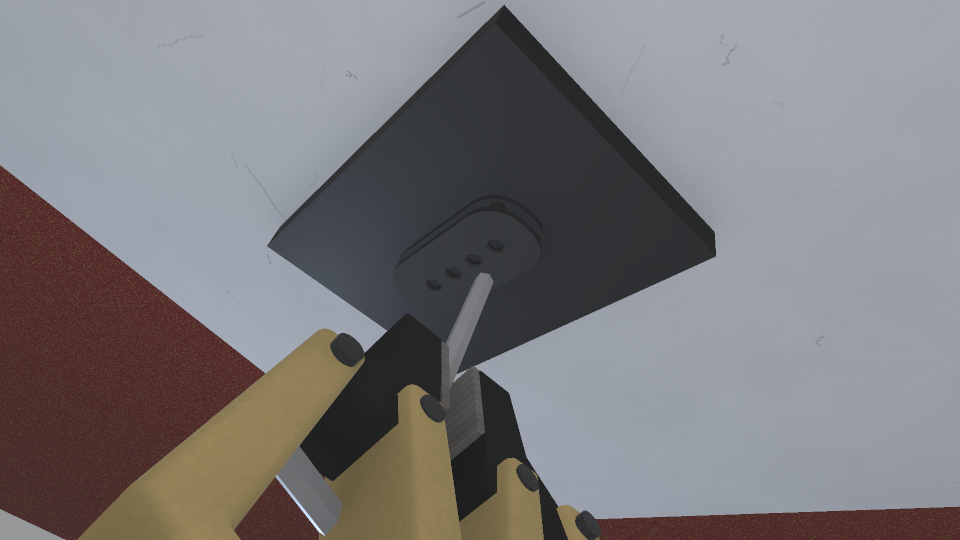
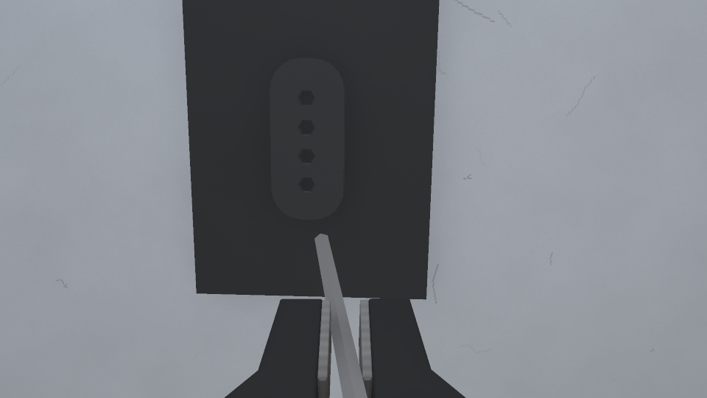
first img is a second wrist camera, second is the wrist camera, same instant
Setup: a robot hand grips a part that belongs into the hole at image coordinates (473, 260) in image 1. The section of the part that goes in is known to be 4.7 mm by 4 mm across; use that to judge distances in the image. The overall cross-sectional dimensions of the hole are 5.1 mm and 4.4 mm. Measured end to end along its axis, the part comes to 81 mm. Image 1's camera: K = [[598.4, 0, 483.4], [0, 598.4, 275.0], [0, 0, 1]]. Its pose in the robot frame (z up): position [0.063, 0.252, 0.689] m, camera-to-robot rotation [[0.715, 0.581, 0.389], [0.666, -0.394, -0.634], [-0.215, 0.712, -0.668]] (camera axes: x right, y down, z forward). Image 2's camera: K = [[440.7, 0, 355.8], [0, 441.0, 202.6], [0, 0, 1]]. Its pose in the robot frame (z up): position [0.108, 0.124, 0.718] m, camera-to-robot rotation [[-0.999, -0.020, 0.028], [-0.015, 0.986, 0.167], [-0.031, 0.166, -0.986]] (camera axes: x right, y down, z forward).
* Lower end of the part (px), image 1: (484, 279)
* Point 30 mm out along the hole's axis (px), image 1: (449, 335)
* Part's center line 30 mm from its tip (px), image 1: (453, 351)
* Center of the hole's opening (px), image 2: (306, 156)
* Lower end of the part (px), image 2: (321, 239)
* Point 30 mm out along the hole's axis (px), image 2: (291, 163)
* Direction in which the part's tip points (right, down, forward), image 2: [-0.16, -0.36, 0.92]
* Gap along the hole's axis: 27.8 mm
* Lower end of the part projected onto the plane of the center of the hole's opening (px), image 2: (330, 220)
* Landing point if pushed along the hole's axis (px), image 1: (505, 208)

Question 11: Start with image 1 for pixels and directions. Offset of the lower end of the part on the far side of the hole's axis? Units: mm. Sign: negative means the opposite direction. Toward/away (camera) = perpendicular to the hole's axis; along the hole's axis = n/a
-24.2

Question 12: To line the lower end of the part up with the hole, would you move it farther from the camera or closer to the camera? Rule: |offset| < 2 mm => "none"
Farther

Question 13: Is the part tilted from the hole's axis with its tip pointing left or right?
Right

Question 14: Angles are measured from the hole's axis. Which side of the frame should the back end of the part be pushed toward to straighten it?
Right

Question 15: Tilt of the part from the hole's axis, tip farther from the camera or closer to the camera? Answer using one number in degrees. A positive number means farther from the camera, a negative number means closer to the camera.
+16

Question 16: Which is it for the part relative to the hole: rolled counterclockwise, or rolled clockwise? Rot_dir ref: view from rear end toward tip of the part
Clockwise

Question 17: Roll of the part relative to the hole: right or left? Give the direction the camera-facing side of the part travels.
Right

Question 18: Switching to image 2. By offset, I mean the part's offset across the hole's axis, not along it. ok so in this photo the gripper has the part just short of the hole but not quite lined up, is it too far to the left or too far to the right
too far to the right
